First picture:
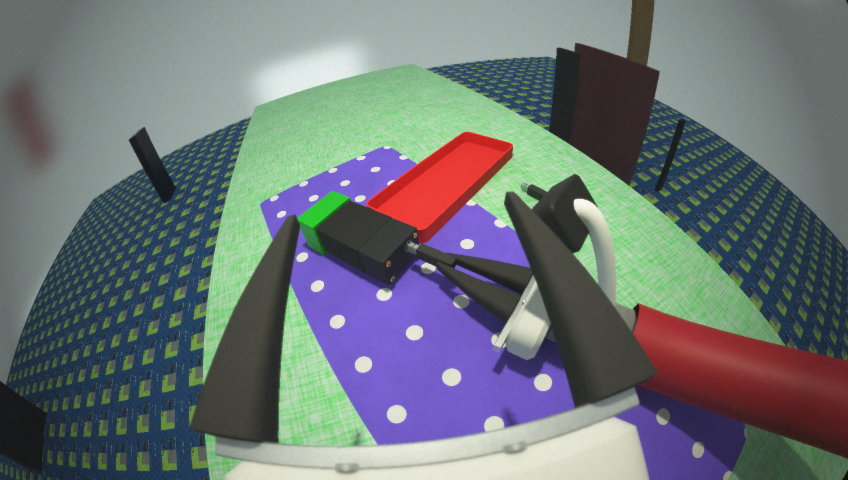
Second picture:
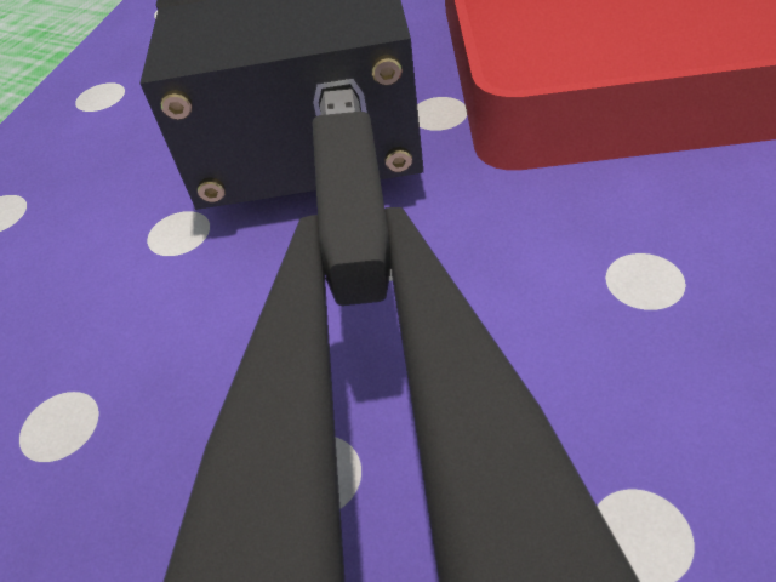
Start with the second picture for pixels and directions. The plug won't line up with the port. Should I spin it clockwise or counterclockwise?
Spin it 4° counterclockwise.
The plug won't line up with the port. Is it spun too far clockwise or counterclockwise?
It's spun 4° too far clockwise.
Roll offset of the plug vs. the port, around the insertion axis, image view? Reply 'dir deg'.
cw 4
